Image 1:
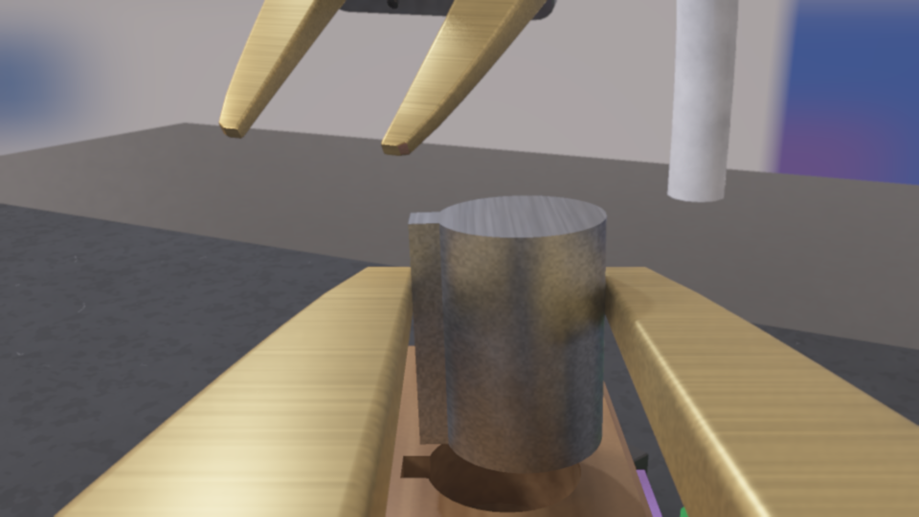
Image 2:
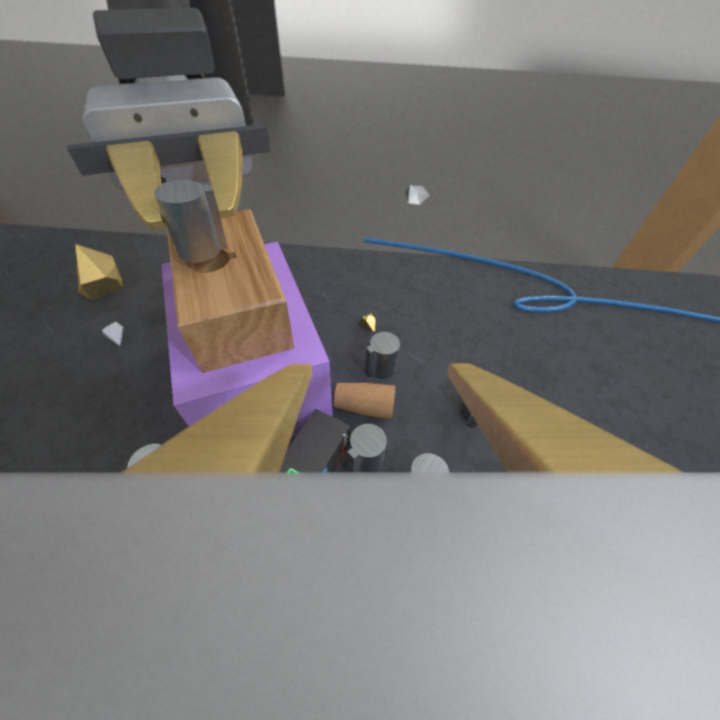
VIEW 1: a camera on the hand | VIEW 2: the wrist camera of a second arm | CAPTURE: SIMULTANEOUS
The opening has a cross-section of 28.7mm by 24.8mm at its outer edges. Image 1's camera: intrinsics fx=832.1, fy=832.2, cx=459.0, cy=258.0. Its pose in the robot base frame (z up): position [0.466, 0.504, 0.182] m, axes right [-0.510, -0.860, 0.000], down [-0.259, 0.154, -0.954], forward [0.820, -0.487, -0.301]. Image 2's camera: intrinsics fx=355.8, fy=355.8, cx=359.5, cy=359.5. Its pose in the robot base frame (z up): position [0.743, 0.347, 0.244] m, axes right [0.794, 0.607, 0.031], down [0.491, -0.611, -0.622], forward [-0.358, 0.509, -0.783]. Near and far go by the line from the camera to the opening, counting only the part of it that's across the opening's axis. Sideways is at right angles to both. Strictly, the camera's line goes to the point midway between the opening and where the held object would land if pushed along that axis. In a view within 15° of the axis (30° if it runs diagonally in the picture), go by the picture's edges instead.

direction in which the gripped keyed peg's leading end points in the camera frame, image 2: [-0.06, 0.63, 0.78]
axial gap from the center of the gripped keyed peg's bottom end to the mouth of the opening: 7.1 mm
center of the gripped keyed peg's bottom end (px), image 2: (199, 249)
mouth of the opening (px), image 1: (503, 467)
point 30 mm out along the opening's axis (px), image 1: (506, 290)
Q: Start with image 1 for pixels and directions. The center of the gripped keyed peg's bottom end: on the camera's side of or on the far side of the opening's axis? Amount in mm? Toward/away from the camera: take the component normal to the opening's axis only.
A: 0.9 mm to the camera's side
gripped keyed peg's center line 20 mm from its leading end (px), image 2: (188, 218)
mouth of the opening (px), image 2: (208, 260)
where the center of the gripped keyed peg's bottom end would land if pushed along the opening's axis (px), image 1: (522, 470)
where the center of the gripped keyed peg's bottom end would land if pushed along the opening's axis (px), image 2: (203, 259)
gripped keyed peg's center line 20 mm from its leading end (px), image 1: (522, 311)
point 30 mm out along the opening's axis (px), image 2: (191, 213)
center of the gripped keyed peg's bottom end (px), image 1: (523, 431)
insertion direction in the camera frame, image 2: [-0.03, 0.62, 0.78]
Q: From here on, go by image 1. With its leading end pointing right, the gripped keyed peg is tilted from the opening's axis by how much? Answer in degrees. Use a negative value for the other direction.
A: 2
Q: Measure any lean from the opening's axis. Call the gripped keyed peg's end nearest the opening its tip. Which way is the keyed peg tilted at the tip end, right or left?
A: Right
